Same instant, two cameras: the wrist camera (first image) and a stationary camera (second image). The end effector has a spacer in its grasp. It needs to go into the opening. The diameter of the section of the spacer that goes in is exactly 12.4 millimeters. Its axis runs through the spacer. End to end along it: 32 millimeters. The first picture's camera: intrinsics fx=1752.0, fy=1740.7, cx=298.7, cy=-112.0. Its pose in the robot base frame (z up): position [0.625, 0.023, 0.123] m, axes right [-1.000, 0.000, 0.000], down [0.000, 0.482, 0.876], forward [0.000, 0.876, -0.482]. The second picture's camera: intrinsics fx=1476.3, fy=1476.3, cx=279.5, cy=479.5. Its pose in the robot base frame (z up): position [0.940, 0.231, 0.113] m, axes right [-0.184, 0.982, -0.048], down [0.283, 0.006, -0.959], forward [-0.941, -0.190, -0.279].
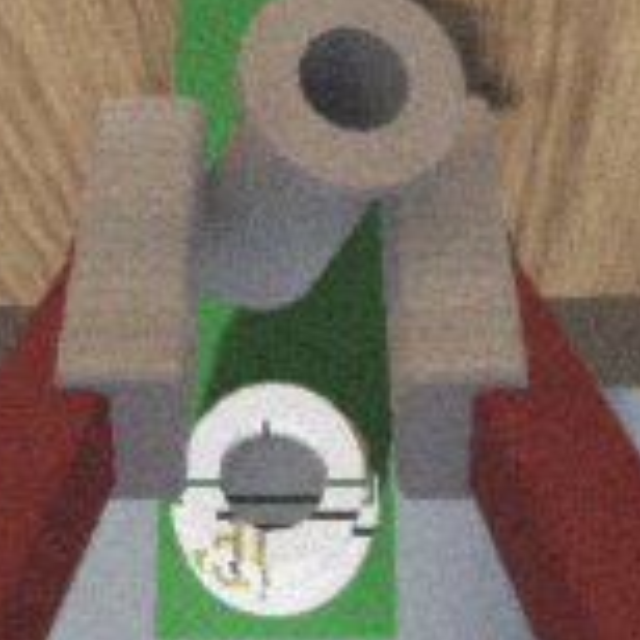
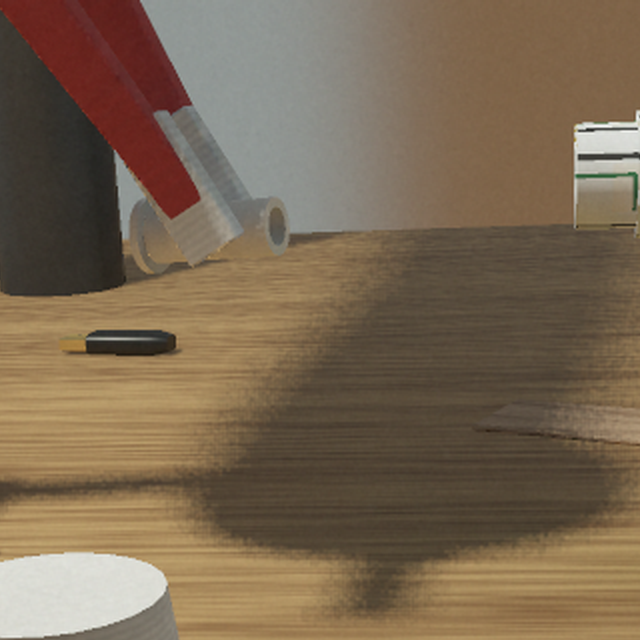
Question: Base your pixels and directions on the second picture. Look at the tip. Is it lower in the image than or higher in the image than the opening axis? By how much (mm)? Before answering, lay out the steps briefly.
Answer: Tip at (277, 226), opening at (574, 176)
Gap along the axis ≈ 62.1 mm
Pushed straight in, it lands at (574, 218)
Its miss has a component of 41.2 px down in the image
Scale that way ≈ 4.97 px/mm
Offset = 41.2 / 4.97 = 8.3 mm
So: lower, 8.3 mm
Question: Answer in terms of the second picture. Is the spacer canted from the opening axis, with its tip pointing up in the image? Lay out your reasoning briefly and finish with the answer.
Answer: Tip at (277, 226)
30 mm back along its center line: (155, 235)
If it were straight, that would be at (141, 230)
The difference has a component of 6.3 px down in the image
At about 4.62 px/mm, that's 6.3 / 4.62 = 1.4 mm
Its rear end leans asin(1.4 / 30) = 3° that way, so its tip points up in the image
So: yes
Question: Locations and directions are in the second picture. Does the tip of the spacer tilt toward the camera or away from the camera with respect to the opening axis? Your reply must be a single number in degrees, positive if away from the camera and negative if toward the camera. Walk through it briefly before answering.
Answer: If it were straight, the spacer would be seen about 101° from end-on
It's seen about 115° from end-on
Its rear end leans 115 - 101 = 14° away from the camera, so its tip points toward the camera
So: -14
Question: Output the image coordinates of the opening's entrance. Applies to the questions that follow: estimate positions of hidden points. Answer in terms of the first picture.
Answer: (273, 473)
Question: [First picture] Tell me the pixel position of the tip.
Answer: (255, 239)
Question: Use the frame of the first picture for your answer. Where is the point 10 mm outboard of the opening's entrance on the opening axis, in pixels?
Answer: (272, 456)
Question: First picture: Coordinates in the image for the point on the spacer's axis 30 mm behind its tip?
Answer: (347, 89)
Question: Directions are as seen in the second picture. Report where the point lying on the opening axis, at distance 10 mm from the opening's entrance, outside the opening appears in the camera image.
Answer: (524, 178)
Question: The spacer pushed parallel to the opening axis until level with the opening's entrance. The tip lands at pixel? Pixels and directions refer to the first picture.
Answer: (266, 400)
